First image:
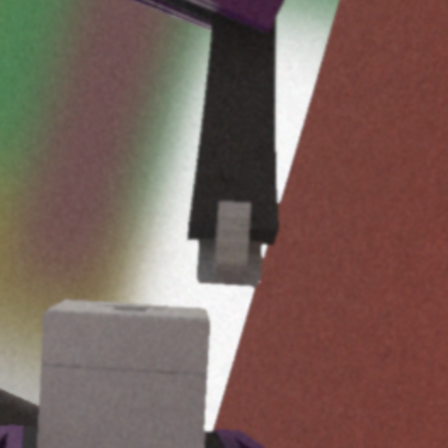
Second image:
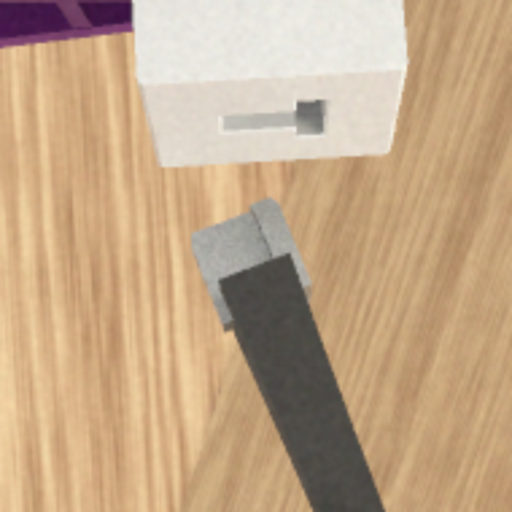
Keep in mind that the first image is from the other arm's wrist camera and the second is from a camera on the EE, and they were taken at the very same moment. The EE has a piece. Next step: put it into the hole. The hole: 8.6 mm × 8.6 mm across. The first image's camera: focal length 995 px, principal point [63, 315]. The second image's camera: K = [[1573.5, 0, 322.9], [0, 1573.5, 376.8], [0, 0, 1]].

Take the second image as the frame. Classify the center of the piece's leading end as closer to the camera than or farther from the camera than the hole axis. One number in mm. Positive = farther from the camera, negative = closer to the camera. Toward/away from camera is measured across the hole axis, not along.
12.5
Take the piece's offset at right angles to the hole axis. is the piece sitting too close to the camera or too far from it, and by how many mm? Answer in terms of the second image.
too far from the camera, 12.5 mm
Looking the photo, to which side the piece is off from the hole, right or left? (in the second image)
Left
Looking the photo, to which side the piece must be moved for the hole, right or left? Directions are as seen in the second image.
Right
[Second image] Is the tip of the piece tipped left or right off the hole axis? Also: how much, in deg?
left, 18 degrees
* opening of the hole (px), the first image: [131, 308]
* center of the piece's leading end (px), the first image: [228, 278]
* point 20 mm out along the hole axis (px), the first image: [138, 157]
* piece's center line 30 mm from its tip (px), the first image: [241, 63]
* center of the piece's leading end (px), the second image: [231, 223]
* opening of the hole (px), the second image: [274, 122]
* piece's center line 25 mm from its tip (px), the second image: [335, 480]
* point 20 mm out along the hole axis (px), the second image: [290, 358]
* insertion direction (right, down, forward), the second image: [-0.07, -0.98, 0.18]
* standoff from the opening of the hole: 4.8 mm
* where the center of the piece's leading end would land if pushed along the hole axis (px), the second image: [228, 172]
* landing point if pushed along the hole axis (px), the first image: [226, 315]
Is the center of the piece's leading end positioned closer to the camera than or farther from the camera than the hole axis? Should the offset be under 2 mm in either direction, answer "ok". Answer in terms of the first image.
closer
